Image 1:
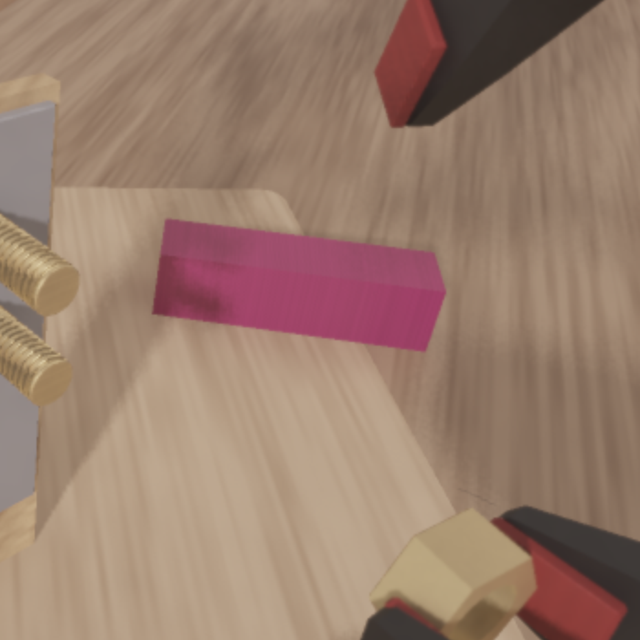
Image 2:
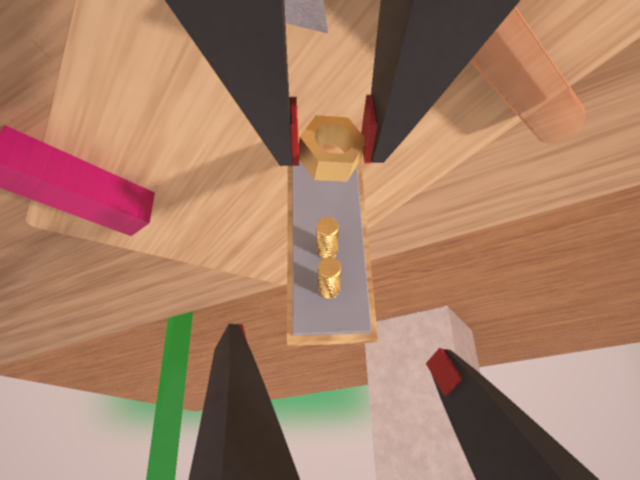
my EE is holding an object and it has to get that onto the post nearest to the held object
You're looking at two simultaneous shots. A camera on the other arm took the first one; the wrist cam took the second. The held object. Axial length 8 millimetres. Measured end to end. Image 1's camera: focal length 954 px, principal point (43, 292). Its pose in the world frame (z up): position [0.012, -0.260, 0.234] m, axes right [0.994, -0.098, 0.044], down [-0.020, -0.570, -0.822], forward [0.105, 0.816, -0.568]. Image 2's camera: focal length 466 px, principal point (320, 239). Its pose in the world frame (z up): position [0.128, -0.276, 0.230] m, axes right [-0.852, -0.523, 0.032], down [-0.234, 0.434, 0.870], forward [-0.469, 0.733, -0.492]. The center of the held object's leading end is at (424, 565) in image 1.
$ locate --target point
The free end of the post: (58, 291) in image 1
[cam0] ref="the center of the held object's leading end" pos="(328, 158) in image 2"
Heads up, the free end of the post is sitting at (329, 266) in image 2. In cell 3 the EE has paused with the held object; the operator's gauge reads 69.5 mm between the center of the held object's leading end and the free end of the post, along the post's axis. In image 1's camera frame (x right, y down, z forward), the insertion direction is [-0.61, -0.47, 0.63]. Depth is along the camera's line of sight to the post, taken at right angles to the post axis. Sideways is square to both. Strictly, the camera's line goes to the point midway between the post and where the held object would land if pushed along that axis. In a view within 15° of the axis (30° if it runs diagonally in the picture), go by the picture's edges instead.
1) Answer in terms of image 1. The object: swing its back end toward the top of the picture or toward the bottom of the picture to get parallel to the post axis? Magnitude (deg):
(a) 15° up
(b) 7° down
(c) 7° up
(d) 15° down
c
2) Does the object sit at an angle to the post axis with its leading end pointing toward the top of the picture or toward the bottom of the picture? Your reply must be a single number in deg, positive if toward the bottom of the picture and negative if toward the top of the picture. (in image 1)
-7
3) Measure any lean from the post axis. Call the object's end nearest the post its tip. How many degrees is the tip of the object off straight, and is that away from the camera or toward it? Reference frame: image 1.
7°, away from the camera
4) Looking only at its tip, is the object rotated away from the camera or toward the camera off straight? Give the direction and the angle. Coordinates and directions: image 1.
Away from the camera, 7°
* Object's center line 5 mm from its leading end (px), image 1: (457, 596)
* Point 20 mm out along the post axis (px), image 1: (140, 353)
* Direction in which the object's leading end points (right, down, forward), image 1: [-0.48, -0.51, 0.72]
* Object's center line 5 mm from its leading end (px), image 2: (331, 147)
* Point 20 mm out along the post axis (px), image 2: (329, 243)
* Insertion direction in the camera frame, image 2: [0.01, 0.49, 0.87]
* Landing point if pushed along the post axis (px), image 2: (328, 266)
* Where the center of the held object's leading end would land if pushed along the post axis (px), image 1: (61, 291)
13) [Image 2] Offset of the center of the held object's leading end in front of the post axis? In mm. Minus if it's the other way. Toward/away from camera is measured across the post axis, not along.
-0.3
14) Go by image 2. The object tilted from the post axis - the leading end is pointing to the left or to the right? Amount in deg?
Left, 9°
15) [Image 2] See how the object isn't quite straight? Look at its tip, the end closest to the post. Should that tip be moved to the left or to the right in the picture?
Right
